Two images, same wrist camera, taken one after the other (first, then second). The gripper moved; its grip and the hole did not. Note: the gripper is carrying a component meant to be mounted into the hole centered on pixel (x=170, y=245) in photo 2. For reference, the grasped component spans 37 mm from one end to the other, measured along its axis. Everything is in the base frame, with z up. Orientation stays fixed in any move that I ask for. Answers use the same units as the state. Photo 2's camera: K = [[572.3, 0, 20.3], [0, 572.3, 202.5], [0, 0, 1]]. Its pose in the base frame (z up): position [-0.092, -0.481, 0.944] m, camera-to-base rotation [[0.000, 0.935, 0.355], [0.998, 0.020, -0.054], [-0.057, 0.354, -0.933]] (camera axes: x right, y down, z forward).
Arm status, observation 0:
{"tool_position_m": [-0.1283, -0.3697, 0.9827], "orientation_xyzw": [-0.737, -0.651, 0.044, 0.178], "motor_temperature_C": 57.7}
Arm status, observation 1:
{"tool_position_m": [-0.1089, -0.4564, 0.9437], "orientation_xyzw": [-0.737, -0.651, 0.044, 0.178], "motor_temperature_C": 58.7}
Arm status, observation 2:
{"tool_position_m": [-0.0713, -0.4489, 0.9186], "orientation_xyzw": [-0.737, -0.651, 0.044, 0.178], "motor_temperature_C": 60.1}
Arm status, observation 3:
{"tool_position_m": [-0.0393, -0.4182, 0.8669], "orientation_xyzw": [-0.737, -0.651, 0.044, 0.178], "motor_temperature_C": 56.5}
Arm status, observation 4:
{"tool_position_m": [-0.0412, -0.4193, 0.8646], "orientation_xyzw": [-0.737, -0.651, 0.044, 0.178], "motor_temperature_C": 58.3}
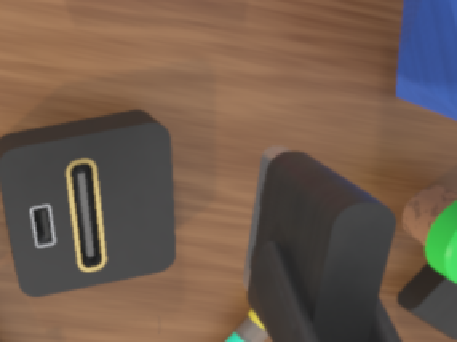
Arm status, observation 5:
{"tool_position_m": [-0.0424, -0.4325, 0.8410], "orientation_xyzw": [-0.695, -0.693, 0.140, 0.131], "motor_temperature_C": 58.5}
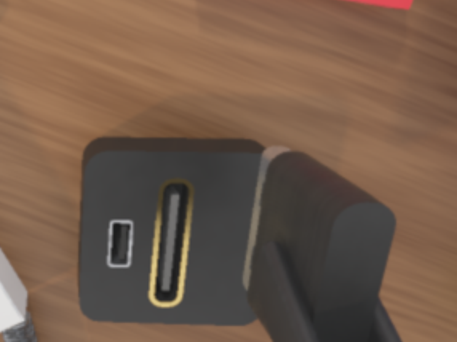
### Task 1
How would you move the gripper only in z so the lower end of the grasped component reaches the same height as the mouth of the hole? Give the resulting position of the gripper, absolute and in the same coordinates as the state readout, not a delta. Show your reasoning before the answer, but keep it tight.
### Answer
Now at [-0.0424, -0.4325, 0.8410]
Move by [0.0000, 0.0000, -0.0181]
x: -0.0424 + 0.0000 = -0.0424
y: -0.4325 + 0.0000 = -0.4325
z: 0.8410 - 0.0181 = 0.8229
So: [-0.0424, -0.4325, 0.8229]

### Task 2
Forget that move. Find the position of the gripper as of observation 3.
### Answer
[-0.0393, -0.4182, 0.8669]
